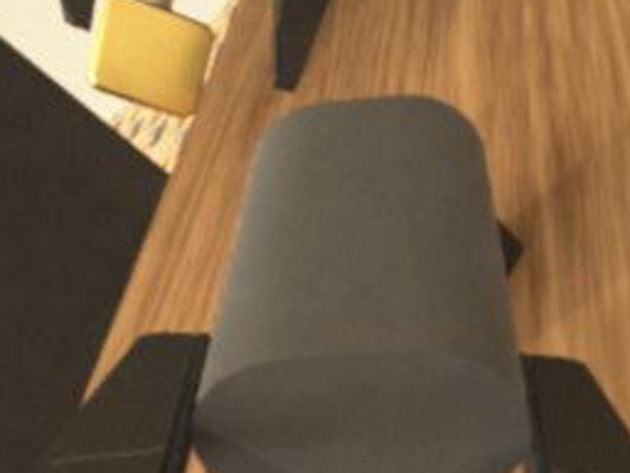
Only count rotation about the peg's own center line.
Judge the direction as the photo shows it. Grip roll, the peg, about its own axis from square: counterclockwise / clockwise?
Counterclockwise

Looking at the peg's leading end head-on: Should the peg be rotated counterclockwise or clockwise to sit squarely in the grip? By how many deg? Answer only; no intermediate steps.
10° counterclockwise

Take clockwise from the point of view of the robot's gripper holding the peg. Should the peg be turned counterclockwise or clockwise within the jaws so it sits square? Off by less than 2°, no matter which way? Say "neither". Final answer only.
Clockwise

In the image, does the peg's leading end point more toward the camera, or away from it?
Away
